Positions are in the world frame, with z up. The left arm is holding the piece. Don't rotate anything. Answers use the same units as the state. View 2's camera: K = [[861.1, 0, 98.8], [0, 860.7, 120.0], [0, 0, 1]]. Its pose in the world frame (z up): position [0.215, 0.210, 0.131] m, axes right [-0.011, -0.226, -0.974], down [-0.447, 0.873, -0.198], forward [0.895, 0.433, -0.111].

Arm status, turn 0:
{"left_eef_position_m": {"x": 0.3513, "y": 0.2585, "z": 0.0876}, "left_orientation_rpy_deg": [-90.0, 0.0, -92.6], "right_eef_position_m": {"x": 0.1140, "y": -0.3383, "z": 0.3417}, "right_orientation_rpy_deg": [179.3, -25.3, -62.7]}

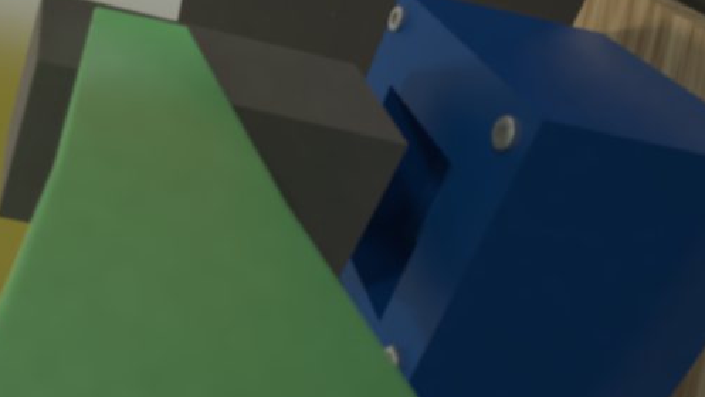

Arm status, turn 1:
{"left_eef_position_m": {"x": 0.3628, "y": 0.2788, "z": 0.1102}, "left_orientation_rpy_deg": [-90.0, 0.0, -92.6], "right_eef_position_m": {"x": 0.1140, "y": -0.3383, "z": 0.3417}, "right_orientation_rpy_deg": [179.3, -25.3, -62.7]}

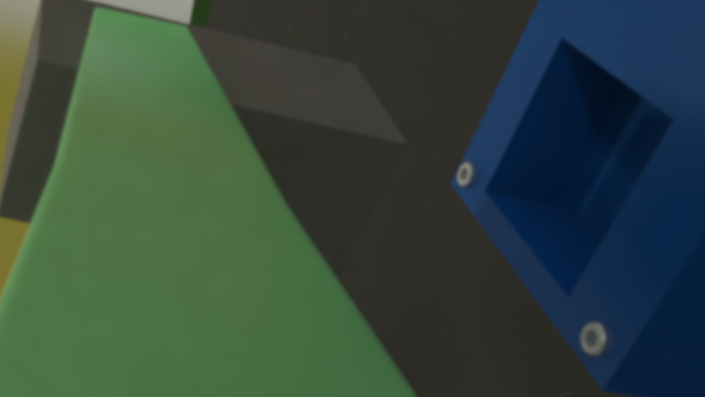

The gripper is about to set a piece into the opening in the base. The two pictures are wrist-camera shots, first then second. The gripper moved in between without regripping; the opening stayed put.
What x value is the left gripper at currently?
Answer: 0.3628
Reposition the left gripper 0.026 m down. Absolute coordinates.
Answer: {"x": 0.3628, "y": 0.2788, "z": 0.0842}
